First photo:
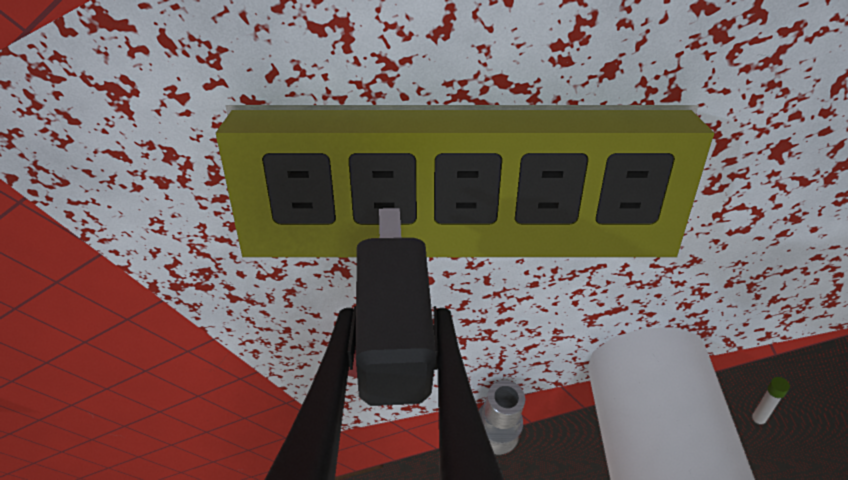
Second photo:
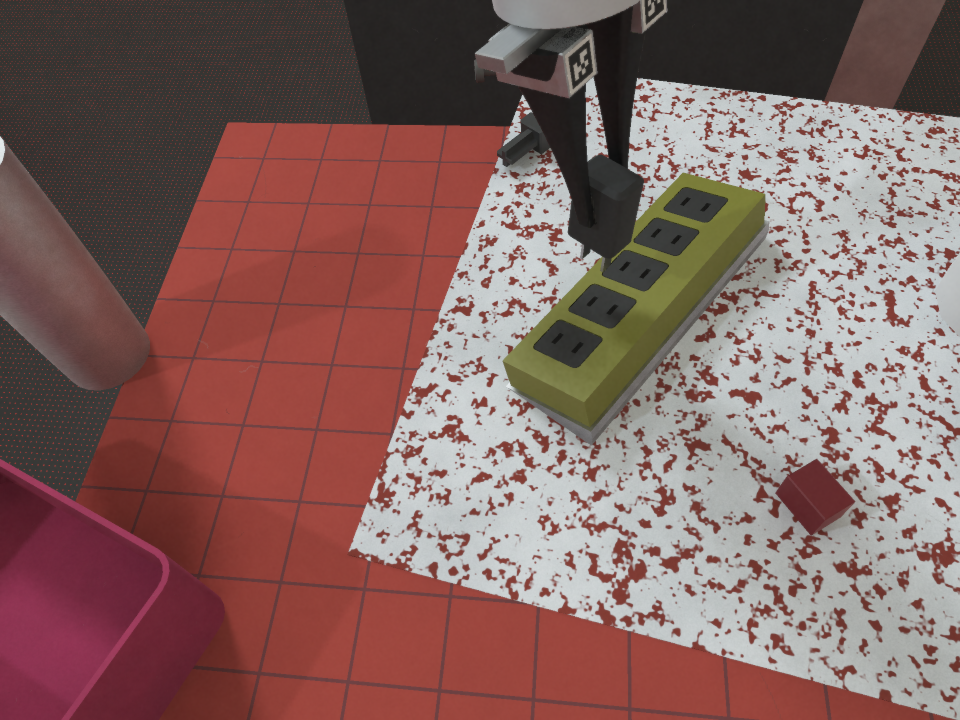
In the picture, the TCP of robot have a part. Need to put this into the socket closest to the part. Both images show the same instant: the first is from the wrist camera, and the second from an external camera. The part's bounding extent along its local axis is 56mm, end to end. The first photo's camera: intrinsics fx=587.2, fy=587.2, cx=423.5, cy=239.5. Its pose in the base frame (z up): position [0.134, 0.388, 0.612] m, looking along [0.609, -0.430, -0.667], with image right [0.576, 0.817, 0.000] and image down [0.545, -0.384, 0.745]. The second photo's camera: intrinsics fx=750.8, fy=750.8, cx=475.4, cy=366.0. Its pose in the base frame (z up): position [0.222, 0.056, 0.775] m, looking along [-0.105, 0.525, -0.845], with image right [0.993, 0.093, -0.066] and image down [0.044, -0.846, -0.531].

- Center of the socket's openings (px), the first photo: (383, 190)
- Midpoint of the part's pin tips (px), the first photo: (389, 223)
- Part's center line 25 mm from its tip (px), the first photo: (391, 286)
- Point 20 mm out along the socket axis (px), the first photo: (380, 220)
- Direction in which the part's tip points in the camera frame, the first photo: [-0.07, -0.75, 0.66]
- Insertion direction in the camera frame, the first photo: [0.00, -0.56, 0.83]
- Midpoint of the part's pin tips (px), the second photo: (595, 262)
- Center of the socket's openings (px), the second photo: (602, 305)
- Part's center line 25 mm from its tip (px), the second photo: (601, 225)
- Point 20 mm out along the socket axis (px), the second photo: (597, 277)
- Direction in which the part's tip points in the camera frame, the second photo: [0.02, 0.57, 0.82]
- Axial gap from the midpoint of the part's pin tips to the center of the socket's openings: 26.3 mm
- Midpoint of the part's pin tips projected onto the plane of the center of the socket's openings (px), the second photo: (601, 299)
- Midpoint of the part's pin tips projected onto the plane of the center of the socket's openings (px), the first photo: (392, 183)

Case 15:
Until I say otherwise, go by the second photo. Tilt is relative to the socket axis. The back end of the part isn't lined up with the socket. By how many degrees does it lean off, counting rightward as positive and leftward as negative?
+13.3°

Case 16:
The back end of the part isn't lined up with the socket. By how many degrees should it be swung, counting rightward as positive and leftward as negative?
-13.3°

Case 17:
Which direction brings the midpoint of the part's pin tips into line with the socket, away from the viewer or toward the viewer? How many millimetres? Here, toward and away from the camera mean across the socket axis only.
4.3 mm toward

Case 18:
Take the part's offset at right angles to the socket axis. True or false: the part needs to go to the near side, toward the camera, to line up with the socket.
True

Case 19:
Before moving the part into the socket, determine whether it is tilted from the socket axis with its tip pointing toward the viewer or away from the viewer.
Away

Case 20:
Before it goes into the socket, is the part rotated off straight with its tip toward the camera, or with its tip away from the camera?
It's rotated with its tip away from the camera.

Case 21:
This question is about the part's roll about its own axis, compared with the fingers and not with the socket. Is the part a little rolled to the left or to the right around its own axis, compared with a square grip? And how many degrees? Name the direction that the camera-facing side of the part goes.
2.6° left
